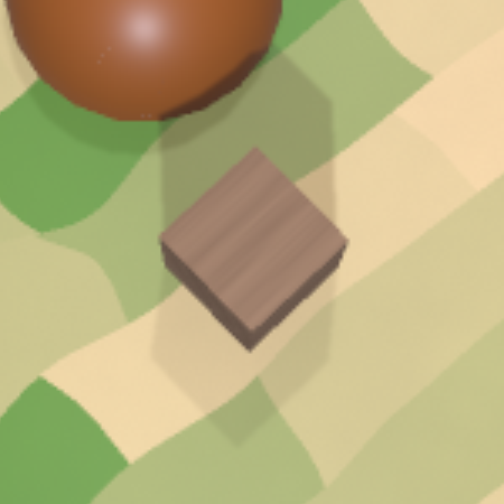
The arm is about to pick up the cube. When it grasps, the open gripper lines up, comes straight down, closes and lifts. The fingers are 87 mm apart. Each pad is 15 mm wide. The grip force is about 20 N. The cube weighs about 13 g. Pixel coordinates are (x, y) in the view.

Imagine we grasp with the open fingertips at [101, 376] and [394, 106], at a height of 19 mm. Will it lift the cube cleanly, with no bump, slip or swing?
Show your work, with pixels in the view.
Way in: clear.
The fingers overlap it by 9 mm from their tips.
Width at the pads: 27 mm
Once gripped, the pads press on it head-on.
Weight: about 13 g
Center of mass: [252, 253], 2 mm horizontally from the middle of where it's gripped
The pads can hold that.
Answer: Yes.
